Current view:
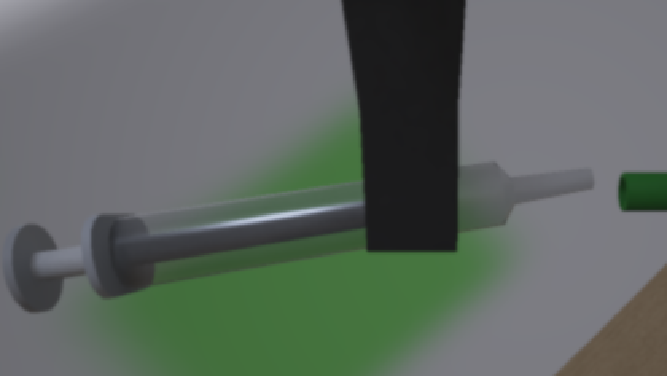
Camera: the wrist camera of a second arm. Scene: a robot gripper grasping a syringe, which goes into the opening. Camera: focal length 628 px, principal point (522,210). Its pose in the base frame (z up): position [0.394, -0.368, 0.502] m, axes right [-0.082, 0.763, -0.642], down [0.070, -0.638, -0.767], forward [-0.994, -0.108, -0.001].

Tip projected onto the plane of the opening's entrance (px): (623,178)
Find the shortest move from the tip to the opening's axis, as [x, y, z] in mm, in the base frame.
[-0.5, -2.1, -2.3]
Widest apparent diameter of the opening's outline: 29 px
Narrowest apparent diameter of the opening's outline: 7 px
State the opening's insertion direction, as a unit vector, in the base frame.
[-0.18, 0.75, -0.64]
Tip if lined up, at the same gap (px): (589,191)
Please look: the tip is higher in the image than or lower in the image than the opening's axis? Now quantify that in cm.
Higher, 0.31 cm
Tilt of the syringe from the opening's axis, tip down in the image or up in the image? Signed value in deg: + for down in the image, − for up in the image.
-9
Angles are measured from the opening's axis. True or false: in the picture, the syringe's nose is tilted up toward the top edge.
True
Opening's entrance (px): (622,192)
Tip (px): (590,178)
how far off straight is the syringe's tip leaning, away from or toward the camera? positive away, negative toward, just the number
+7°
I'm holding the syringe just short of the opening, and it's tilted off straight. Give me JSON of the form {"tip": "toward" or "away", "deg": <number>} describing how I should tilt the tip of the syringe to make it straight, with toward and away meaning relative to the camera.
{"tip": "toward", "deg": 7}
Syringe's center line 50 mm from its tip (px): (363,215)
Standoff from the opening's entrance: 0.74 cm
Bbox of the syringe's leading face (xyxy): [586, 167, 594, 188]
